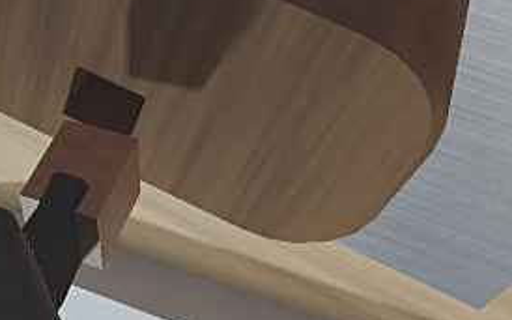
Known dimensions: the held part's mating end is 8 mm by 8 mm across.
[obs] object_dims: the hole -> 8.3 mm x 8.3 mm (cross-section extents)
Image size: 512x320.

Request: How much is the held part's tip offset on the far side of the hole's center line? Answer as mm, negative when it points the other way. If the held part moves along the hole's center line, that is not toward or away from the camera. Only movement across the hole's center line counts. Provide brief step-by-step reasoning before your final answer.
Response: Tip at [104, 154], hole at [102, 105]
Gap along the axis ≈ 7.7 mm
Pushed straight in, it lands at [130, 106]
Its miss has a component of 13.8 px toward the camera
Scale that way ≈ 6.13 px/mm
Offset = 13.8 / 6.13 = 2.3 mm
Answer: -2.3
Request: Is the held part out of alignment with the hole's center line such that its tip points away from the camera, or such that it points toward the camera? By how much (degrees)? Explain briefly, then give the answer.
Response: Tip at [104, 154]
10 mm back along its center line: [64, 227]
If it were straight, that would be at [65, 225]
The difference has a component of 2.1 px away from the camera
At about 5.81 px/mm, that's 2.1 / 5.81 = 0.4 mm
Its rear end leans asin(0.4 / 10) = 2° that way, so its tip points toward the camera
Answer: toward, 2°
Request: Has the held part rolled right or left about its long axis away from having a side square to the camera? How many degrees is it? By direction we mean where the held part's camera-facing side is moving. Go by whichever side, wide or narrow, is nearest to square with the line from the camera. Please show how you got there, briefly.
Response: Across its tip, its midline runs from [69, 144] to [140, 163]
Square to the camera, that would run from [70, 135] to [138, 172]
So it's rolled about 22° left
Answer: left, 22°
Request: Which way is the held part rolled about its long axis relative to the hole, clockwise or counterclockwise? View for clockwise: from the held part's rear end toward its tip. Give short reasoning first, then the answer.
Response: Across its tip, its midline runs from [69, 144] to [140, 163]
Matched to the hole, that would run from [69, 137] to [139, 171]
So it's rolled about 17° counterclockwise
Answer: counterclockwise
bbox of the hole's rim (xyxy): [62, 65, 146, 144]
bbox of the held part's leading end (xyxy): [65, 117, 142, 189]
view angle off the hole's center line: 48°
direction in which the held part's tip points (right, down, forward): [0.43, -0.67, 0.60]
